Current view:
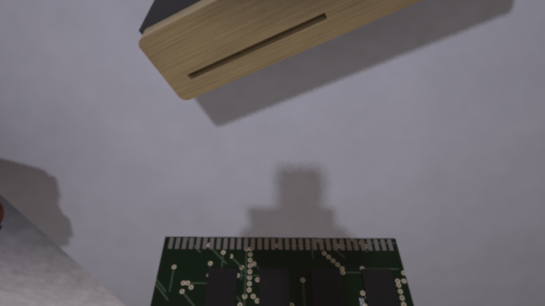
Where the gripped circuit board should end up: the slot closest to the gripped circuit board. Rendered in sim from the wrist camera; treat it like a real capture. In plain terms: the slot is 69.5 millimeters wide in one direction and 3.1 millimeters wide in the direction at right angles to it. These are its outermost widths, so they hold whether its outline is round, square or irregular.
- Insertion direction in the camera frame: [-0.01, -0.67, 0.75]
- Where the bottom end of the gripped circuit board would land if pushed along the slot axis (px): (270, 74)

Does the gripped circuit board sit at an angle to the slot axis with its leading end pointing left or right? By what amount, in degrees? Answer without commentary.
Right, 1 degree

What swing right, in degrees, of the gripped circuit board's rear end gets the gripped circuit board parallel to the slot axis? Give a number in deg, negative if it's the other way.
+1

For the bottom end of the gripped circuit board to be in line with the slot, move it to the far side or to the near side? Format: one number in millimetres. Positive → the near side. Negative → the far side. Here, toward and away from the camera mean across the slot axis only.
+14.1

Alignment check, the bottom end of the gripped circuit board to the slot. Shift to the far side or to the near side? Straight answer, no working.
Near side
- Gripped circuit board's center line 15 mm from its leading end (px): (281, 289)

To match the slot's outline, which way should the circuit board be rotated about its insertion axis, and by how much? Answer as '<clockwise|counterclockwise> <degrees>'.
counterclockwise 26

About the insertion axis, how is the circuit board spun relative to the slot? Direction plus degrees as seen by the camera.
CW 26°

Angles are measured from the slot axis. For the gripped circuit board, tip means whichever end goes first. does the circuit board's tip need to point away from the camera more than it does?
yes

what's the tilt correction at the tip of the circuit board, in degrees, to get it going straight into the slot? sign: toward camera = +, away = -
-3°
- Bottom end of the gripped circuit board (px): (279, 238)
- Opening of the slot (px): (253, 48)
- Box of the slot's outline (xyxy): [187, 12, 327, 79]
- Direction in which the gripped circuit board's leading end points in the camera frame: [0.01, -0.70, 0.71]
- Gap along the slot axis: 89.1 mm
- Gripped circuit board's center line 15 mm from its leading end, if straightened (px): (282, 288)
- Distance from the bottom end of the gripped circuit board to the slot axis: 16.0 mm
